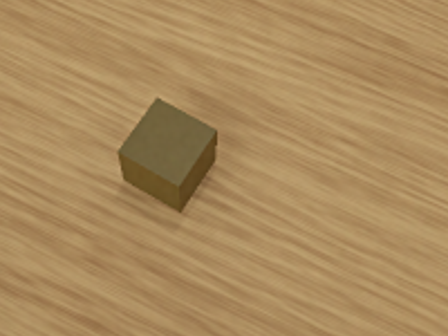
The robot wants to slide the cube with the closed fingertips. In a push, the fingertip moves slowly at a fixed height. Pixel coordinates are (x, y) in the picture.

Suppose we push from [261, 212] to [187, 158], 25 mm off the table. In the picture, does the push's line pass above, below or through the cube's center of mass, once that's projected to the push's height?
Through it

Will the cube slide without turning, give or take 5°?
Yes
